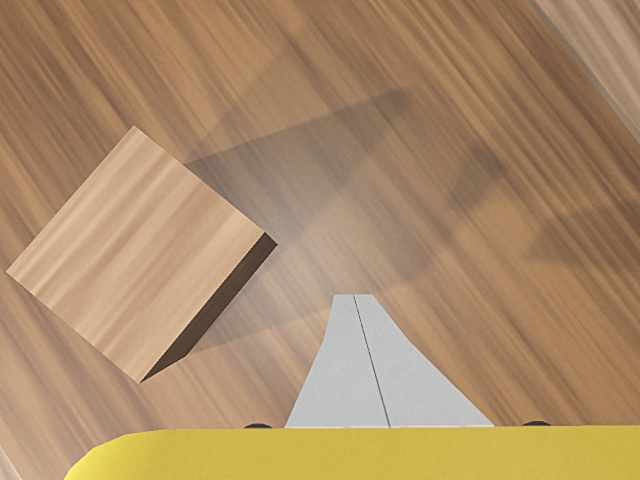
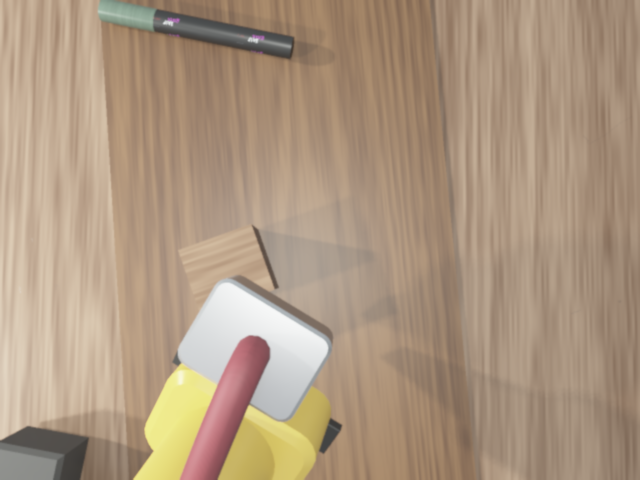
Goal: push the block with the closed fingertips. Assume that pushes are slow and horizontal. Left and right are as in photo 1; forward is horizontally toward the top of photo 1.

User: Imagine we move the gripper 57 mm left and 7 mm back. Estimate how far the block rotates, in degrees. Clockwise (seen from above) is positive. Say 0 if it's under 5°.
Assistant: 27

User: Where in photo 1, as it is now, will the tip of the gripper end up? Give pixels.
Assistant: (138, 340)

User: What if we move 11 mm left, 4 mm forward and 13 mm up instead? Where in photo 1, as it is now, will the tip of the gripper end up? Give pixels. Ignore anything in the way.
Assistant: (310, 301)

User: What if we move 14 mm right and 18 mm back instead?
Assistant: (406, 383)

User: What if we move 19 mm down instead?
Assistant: (347, 309)

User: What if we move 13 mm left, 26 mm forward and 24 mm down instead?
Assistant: (306, 226)
